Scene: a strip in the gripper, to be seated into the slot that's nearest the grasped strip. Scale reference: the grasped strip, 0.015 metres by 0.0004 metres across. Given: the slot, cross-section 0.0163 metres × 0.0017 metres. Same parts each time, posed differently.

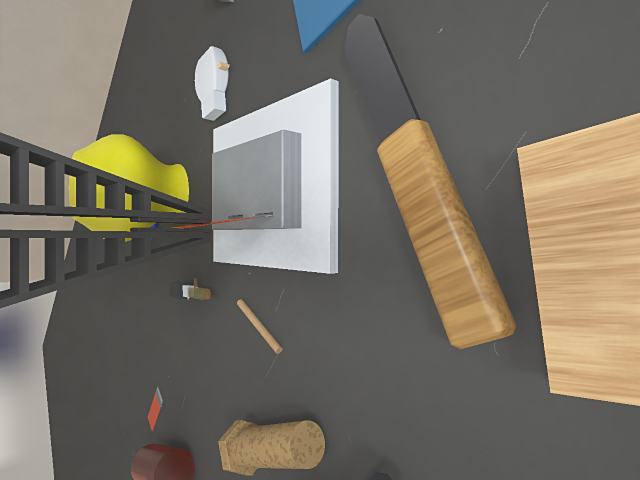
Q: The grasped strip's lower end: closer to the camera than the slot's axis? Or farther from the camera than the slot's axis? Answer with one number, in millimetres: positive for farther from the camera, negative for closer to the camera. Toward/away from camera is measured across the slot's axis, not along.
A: -4.0

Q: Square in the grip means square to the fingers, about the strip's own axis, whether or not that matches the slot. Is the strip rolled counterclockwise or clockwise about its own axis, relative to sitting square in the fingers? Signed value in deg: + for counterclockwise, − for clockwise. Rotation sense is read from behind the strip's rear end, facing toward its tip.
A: 0

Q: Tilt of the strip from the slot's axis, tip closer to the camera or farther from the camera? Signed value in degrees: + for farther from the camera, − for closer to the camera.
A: 5
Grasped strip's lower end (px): (262, 215)
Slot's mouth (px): (262, 215)

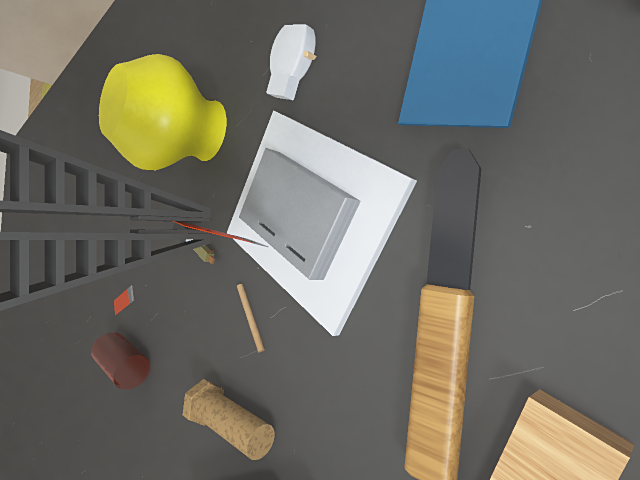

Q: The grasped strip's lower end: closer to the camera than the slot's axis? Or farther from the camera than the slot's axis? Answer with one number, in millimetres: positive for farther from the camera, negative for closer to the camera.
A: 2.1

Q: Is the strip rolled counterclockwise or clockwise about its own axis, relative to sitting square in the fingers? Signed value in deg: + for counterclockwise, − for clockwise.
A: -14

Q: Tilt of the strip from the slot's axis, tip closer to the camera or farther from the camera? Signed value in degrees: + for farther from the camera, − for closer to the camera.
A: 3
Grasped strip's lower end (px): (258, 243)
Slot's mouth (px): (294, 252)

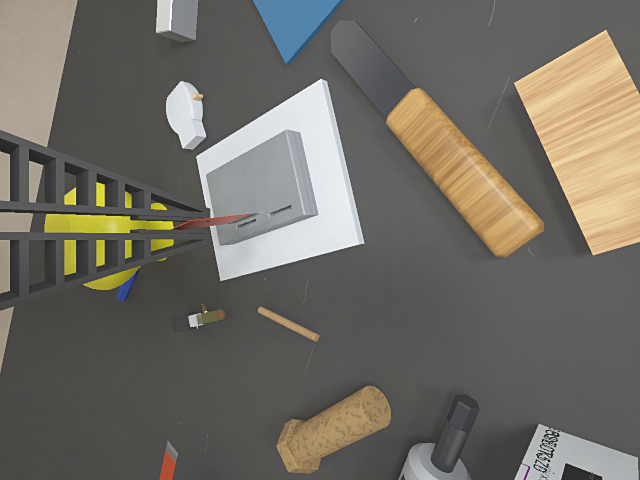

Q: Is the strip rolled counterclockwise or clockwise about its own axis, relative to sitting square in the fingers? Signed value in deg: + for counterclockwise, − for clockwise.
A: 16

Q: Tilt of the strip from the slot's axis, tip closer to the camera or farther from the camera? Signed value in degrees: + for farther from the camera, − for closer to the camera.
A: 7
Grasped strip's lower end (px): (252, 217)
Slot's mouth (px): (279, 211)

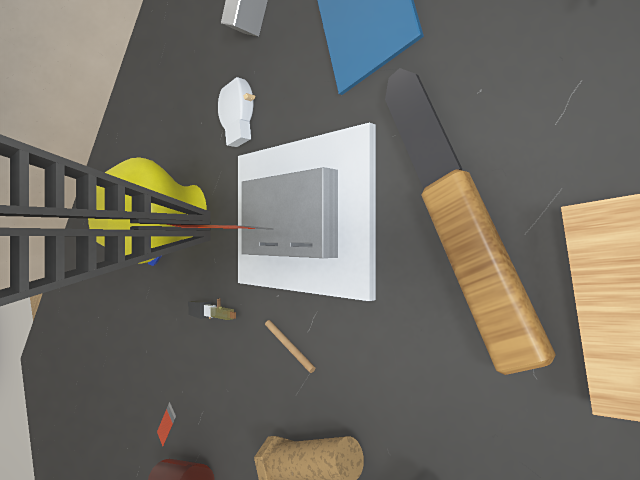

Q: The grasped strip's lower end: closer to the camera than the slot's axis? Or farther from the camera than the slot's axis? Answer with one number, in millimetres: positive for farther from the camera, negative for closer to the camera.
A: -0.9

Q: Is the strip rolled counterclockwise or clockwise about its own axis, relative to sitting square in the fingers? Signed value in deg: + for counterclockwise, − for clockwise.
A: -6

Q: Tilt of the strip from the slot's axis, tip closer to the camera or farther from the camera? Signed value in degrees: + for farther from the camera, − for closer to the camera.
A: 0
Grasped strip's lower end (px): (263, 227)
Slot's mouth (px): (300, 244)

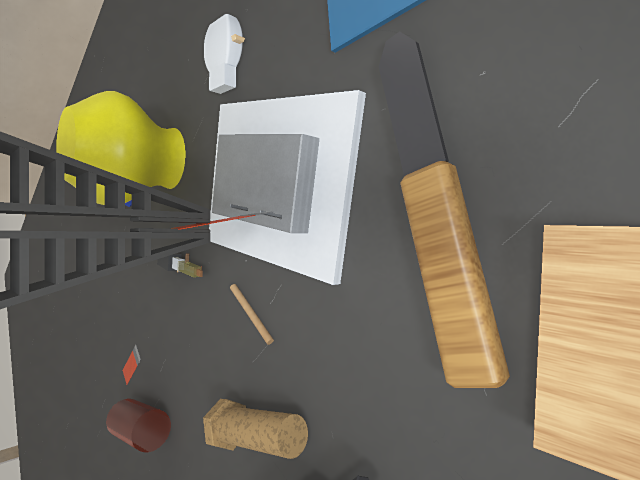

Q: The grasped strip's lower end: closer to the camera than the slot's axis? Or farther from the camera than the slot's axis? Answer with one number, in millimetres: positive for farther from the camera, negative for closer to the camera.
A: -3.0

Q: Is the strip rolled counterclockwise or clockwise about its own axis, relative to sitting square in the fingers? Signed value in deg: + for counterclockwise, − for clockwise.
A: 0

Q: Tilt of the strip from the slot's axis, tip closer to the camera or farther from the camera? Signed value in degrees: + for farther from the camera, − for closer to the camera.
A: -4
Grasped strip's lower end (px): (264, 212)
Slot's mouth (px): (270, 214)

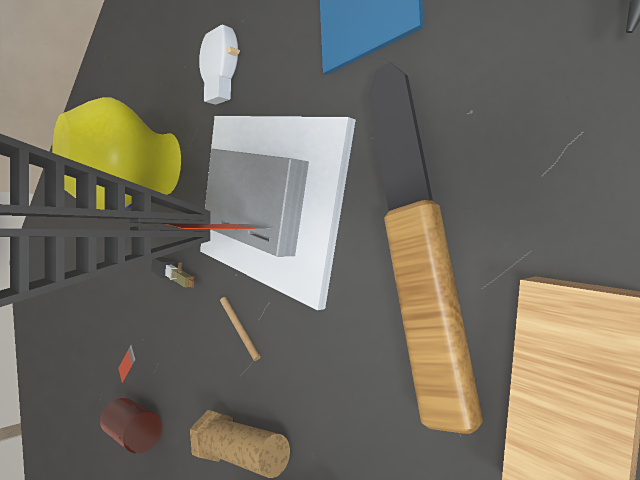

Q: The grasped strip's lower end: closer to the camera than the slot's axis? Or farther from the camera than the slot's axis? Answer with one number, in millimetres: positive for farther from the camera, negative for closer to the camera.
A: -5.1

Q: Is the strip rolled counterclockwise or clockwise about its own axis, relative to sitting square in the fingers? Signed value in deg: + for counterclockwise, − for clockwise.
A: -8

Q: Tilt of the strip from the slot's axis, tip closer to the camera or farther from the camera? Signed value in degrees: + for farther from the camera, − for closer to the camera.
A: 0
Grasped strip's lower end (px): (263, 226)
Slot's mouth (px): (258, 235)

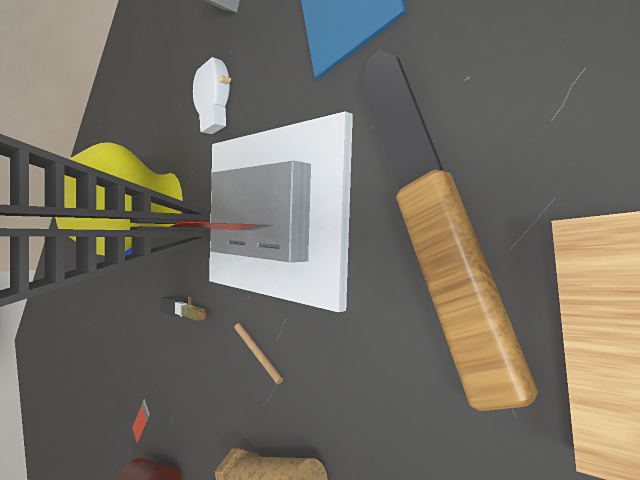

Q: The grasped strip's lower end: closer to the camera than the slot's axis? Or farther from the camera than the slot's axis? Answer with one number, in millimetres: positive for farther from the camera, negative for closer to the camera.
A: 2.2

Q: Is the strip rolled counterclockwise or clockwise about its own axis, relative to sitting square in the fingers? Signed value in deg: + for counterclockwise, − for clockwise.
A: 8

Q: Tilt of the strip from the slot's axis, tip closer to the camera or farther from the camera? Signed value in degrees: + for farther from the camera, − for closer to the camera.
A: 0
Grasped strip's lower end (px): (263, 227)
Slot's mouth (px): (268, 245)
